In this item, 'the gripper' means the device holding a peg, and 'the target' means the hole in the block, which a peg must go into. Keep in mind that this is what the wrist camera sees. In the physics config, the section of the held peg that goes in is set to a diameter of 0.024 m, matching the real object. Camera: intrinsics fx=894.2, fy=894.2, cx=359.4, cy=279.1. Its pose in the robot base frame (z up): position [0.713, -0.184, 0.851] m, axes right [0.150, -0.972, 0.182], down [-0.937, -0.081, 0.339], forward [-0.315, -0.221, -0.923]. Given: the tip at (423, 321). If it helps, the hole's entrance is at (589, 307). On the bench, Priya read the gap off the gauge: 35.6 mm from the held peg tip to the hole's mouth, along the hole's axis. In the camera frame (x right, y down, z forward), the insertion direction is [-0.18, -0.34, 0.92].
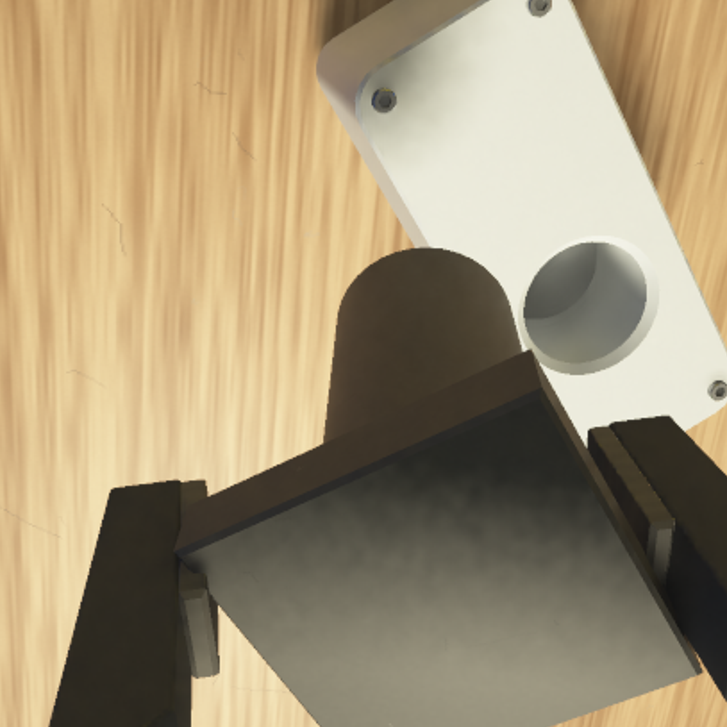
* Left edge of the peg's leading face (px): (351, 319)
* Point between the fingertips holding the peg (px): (402, 490)
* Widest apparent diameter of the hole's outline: 133 px
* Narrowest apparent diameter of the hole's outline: 112 px
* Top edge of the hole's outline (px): (595, 244)
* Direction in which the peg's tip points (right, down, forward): [0.03, -0.43, 0.90]
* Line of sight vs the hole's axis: 33°
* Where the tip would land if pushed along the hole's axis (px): (373, 243)
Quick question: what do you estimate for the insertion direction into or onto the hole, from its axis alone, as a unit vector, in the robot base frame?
[0.00, 0.00, -1.00]
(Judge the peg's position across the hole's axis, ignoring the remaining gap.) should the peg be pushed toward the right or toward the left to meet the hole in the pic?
toward the right
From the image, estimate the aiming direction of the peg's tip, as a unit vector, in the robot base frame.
[0.12, -0.19, -0.97]
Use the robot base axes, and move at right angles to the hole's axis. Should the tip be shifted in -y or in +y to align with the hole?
-y
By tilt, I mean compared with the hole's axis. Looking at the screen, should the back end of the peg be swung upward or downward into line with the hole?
upward
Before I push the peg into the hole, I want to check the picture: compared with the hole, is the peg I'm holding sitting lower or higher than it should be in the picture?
higher
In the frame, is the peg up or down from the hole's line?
It's up from the line in the frame.
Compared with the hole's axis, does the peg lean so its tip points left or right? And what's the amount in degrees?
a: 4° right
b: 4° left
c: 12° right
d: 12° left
c
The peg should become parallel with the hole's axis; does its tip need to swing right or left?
Left
